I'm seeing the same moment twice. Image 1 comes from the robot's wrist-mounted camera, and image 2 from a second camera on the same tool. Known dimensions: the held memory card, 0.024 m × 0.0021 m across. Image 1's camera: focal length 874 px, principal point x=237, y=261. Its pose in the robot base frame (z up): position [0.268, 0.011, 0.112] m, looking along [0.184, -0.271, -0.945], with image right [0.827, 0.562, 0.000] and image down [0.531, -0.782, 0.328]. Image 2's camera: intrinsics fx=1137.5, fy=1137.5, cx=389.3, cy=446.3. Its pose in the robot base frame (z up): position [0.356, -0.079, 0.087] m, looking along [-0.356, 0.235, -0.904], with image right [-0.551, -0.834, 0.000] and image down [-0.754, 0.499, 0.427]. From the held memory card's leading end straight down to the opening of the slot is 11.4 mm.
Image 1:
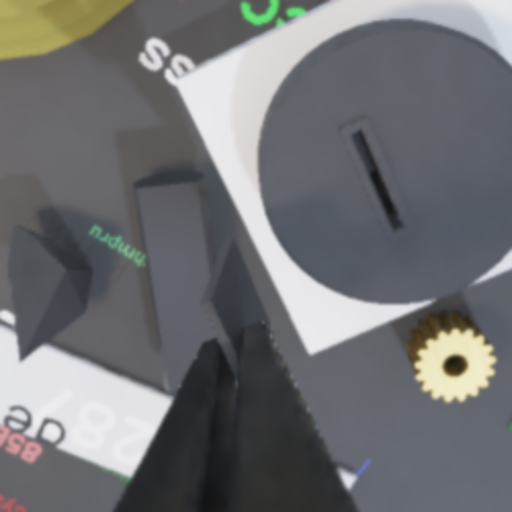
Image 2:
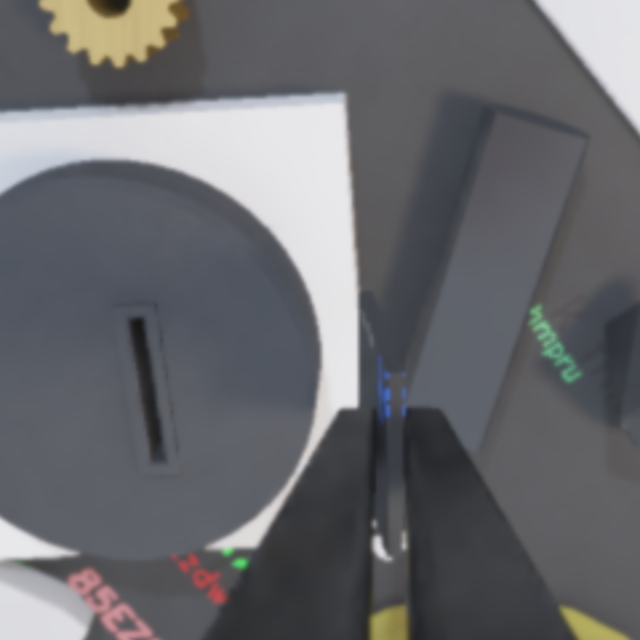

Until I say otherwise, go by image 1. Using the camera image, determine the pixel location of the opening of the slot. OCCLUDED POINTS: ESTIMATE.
x=378, y=181

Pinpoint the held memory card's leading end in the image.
x=250, y=286

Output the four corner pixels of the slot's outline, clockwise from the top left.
x=351, y=134, x=361, y=129, x=403, y=226, x=393, y=231

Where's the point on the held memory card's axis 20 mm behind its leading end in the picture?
x=239, y=327

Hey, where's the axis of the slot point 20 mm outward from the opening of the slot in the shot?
x=393, y=205

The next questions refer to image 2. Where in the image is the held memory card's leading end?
x=364, y=371

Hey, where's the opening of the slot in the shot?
x=147, y=393

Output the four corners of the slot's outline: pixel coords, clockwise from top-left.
x=127, y=319, x=143, y=318, x=165, y=463, x=150, y=464

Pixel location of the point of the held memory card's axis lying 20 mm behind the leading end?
x=382, y=428

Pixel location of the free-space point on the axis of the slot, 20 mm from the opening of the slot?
x=119, y=448

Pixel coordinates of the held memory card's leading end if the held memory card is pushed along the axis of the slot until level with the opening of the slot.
x=366, y=344

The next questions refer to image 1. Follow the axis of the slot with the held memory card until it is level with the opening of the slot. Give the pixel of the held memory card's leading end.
x=249, y=268

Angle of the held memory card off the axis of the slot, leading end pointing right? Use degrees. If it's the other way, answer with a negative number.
7.5

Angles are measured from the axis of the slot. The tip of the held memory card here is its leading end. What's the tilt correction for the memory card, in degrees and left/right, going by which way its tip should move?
7.5° left

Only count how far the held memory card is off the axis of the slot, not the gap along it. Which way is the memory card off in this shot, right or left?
It's off to the left.

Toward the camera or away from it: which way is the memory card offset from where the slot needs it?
Away

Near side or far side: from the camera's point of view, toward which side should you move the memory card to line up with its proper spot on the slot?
Near side

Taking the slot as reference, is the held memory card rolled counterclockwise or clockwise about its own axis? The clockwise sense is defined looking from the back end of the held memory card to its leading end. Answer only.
clockwise

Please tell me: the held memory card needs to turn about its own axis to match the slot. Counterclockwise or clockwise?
counterclockwise

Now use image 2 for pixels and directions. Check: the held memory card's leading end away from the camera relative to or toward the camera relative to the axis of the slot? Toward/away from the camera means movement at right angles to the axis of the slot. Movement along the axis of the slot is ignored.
toward

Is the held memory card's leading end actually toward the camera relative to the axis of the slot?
yes
